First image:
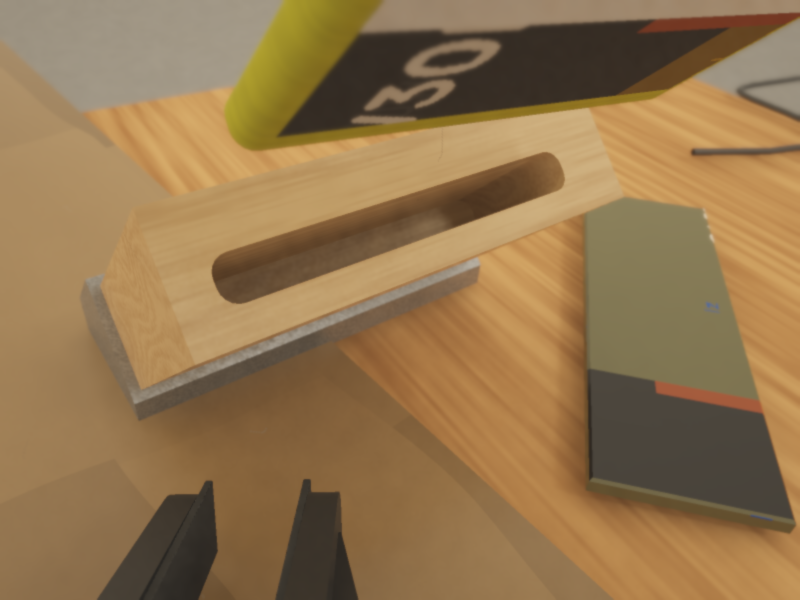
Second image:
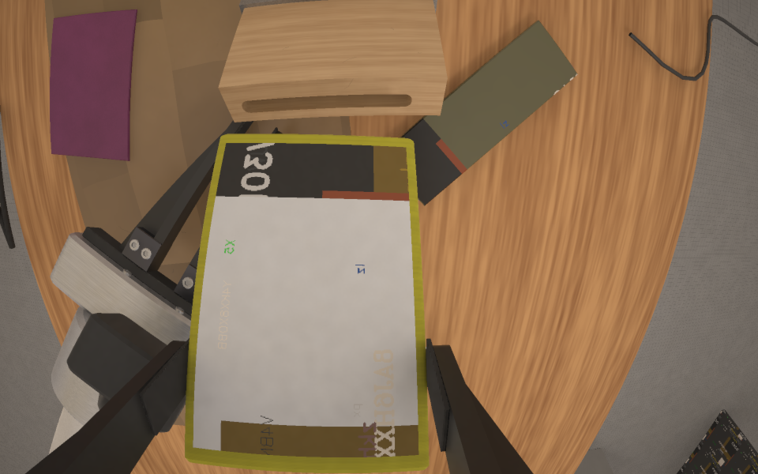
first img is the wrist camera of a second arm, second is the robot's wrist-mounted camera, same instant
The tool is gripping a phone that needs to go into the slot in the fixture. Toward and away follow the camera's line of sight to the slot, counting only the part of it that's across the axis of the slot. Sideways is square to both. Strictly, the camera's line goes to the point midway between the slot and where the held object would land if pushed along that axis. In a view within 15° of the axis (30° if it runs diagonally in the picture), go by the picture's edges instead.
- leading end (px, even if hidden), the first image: (476, 100)
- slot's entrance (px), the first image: (414, 217)
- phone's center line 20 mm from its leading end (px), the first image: (578, 21)
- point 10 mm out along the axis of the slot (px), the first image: (445, 199)
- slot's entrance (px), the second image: (324, 102)
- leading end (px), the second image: (316, 138)
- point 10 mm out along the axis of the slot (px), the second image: (323, 120)
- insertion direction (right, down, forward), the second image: [-0.01, -0.92, 0.38]
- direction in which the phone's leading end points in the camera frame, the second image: [-0.01, -0.92, 0.38]
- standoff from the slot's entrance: 25.9 mm
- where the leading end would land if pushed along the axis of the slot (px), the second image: (320, 87)
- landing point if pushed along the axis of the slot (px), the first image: (390, 166)
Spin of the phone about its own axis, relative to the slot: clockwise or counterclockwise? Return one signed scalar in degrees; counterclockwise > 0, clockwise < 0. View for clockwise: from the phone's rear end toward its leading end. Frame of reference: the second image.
-5.9
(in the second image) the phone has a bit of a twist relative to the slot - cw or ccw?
cw
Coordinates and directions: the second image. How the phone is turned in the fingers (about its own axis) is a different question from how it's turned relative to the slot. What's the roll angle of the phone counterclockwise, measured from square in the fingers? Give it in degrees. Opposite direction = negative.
-5.9
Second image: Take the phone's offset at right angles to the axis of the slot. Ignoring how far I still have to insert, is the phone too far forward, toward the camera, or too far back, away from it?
It's too far forward.
